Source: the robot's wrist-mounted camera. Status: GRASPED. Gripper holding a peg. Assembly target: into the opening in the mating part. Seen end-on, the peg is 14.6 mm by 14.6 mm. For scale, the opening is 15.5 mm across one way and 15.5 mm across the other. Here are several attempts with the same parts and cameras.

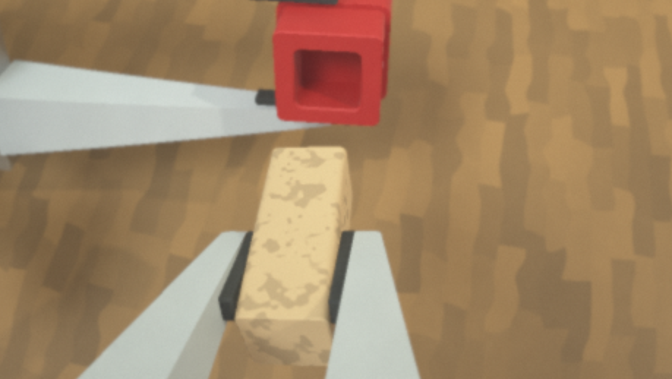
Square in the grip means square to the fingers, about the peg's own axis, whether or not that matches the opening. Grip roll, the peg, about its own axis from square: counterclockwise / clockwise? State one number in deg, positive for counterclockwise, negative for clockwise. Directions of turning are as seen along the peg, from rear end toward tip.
0

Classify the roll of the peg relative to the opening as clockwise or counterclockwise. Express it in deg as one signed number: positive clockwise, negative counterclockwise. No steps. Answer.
-6

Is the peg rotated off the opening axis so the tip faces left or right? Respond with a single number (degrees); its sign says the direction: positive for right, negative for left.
0
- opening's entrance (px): (327, 81)
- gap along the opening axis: 27.2 mm

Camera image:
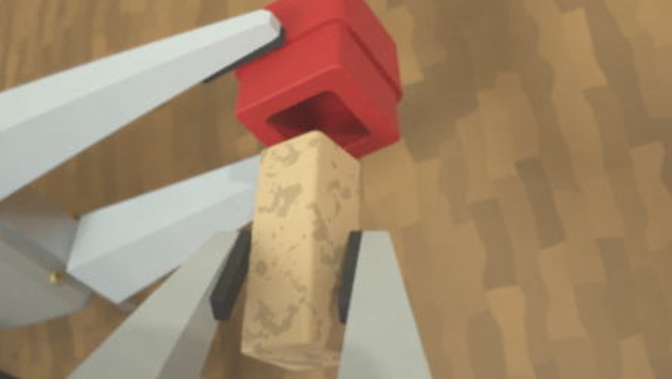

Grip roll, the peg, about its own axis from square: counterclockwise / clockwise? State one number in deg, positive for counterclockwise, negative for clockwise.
28

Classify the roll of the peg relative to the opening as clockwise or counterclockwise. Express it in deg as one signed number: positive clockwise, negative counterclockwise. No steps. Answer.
-3

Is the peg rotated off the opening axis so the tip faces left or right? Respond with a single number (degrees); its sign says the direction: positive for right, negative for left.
3
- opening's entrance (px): (318, 128)
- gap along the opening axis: 5.8 mm

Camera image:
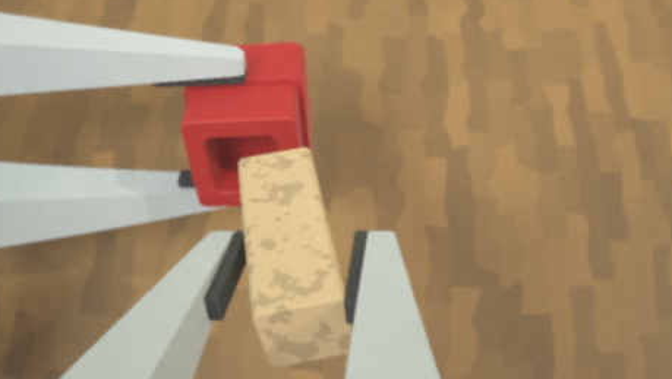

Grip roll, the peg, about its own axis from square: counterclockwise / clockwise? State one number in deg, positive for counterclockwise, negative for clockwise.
0

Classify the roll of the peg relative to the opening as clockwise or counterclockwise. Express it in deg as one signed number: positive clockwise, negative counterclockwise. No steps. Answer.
-3

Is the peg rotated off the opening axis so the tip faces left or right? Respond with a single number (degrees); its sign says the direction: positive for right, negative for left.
-8
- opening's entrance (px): (244, 165)
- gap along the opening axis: 10.7 mm
